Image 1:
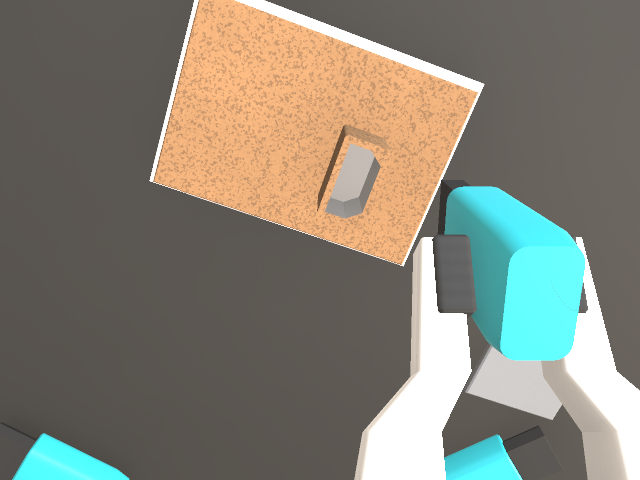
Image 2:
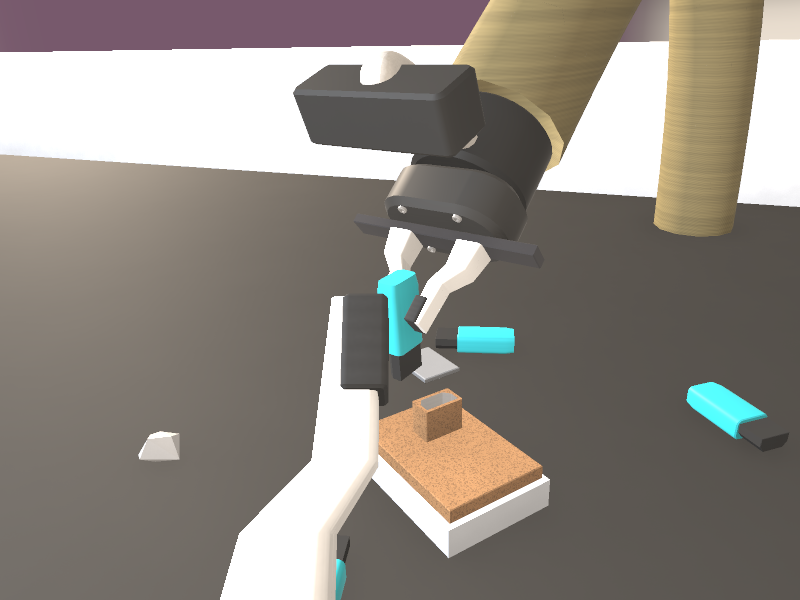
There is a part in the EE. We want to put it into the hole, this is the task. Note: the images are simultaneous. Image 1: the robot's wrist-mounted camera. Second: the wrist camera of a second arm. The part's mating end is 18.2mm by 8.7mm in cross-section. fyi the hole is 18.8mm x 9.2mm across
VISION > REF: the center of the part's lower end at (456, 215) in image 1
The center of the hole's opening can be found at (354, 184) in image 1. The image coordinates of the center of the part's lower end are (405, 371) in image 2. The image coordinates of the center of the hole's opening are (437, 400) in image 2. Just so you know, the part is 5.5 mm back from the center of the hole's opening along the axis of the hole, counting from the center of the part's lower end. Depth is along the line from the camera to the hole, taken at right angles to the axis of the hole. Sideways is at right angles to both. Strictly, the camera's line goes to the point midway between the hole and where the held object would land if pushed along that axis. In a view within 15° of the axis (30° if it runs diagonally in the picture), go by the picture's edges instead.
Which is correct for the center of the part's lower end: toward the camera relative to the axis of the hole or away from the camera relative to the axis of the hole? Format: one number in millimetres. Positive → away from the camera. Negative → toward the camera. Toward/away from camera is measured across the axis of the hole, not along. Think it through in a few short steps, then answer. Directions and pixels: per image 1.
Image 1: leading end at (456, 215), hole at (354, 184)
Image 2: leading end at (405, 371), hole at (437, 400)
Let g be the gap along the axis, d the offset away from image 1's camera, and s the offset to the right in image 1
s ≈ 19.3 mm
In image 1 it looks 12.5 mm out along the axis: 0.26 g + 0.93 d - 0.26 s = 12.5
In image 2 it looks 15.1 mm out along the axis: 0.85 g + 0.52 d + 0.07 s = 15.1
Solving: g = 5.6 mm, d = 17.3 mm
Answer: 17.3

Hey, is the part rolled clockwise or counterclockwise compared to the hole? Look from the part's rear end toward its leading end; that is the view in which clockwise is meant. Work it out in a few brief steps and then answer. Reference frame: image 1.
Across its leading end, its midline runs from (453, 250) to (458, 179)
Matched to the hole, that would run from (441, 248) to (471, 181)
So it's rolled about 19° counterclockwise
Answer: Counterclockwise

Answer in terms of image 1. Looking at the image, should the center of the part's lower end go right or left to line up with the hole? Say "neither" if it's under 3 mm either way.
Left

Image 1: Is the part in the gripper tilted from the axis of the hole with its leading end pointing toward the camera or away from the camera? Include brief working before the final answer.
If it were straight, the part would be seen about 22° from end-on
It's seen about 20° from end-on
Its rear end leans 22 - 20 = 2° toward the camera, so its leading end points away from the camera
Answer: Away

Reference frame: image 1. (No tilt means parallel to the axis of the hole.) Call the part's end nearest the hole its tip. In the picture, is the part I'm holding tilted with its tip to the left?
Yes

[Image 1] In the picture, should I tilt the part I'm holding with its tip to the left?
No

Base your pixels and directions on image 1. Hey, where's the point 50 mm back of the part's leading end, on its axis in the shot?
(531, 294)

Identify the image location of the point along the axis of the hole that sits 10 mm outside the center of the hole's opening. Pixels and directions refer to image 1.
(356, 195)

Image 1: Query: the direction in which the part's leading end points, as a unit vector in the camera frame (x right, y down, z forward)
[0.00, -0.29, 0.96]

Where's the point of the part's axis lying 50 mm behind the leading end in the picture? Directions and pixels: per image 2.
(397, 285)

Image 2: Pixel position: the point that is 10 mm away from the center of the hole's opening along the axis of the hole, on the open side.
(437, 382)

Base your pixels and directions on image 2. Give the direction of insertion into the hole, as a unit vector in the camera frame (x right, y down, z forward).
[0.03, 0.92, 0.40]

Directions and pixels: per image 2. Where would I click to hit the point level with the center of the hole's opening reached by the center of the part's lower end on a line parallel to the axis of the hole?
(405, 380)

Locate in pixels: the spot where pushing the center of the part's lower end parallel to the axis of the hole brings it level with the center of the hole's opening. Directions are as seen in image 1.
(451, 209)

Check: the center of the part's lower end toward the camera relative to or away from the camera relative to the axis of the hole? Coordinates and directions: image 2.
Away

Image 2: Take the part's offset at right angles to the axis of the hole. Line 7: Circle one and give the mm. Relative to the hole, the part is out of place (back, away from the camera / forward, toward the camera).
Back, away from the camera, 20.3 mm
